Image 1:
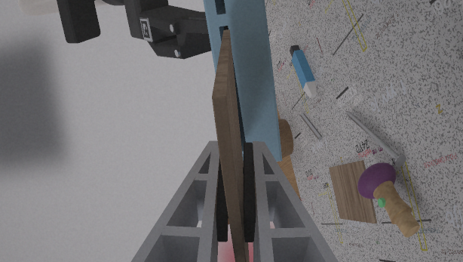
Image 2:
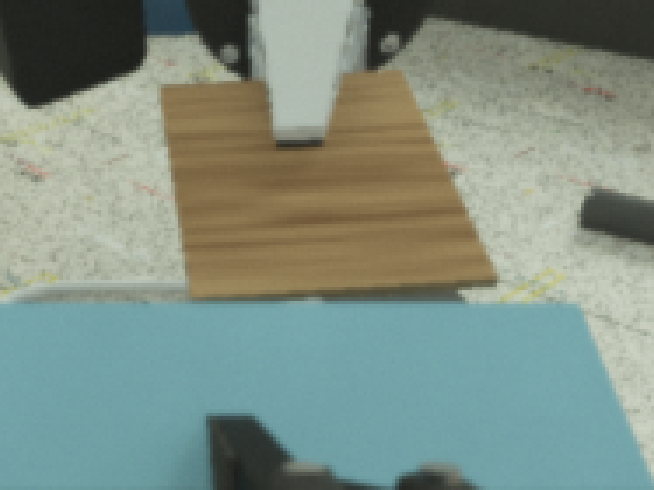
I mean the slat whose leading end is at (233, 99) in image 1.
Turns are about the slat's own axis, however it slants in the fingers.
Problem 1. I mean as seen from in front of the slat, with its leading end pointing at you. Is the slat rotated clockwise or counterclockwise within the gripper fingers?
clockwise

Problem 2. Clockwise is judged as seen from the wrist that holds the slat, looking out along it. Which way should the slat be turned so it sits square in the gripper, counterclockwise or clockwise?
clockwise

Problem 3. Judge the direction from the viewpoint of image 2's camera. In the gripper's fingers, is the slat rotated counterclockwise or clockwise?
clockwise
